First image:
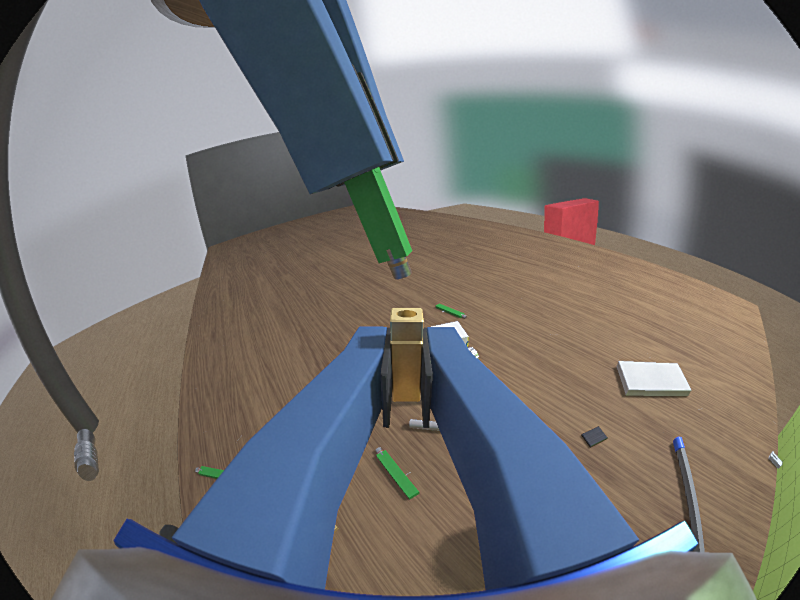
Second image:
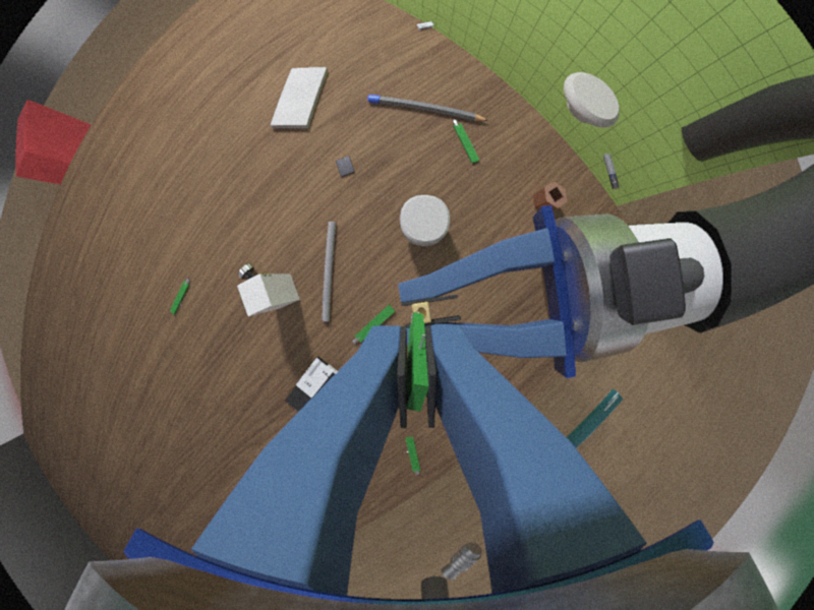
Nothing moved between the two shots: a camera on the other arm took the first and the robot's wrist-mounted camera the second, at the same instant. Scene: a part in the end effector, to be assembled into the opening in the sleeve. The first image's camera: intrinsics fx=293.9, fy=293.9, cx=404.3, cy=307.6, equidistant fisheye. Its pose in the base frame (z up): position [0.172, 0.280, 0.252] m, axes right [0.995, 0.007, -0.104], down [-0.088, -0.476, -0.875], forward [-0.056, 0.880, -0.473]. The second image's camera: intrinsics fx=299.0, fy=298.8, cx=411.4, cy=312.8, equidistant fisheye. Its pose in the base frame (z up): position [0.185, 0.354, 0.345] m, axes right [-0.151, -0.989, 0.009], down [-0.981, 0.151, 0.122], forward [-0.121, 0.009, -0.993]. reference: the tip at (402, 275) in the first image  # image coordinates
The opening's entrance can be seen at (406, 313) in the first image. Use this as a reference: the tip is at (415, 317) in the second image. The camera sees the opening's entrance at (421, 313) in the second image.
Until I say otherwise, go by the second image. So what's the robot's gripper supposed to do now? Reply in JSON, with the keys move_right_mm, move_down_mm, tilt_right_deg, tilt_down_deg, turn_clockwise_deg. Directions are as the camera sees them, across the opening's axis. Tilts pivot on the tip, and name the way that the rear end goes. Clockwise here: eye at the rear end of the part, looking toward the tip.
{"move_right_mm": 2.6, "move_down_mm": -1.5, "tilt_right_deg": -1, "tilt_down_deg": -21, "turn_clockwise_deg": -22}
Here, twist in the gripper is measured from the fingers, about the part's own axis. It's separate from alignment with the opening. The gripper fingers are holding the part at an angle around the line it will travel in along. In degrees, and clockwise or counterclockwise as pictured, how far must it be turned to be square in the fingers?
14.6 degrees, counterclockwise
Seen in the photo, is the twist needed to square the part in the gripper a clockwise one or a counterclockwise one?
It's a counterclockwise twist.
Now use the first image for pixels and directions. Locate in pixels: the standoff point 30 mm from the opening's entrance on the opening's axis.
(407, 203)
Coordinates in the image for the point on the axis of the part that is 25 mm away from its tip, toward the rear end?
(367, 189)
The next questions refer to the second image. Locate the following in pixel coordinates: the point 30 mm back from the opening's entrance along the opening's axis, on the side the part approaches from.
(422, 315)
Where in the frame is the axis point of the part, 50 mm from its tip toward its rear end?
(417, 390)
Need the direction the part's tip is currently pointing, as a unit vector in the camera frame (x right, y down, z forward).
[0.00, -0.38, 0.93]
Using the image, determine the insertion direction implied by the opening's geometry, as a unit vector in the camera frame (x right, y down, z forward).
[0.02, -0.02, 1.00]
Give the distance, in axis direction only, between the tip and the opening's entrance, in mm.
10.2 mm
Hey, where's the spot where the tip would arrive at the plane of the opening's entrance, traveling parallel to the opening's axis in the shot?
(416, 316)
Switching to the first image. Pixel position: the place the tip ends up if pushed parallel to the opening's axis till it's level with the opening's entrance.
(403, 309)
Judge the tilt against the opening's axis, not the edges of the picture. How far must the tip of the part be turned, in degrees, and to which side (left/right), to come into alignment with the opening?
20.8 degrees, left
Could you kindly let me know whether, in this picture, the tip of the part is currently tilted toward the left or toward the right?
The tip is tilted toward the right.
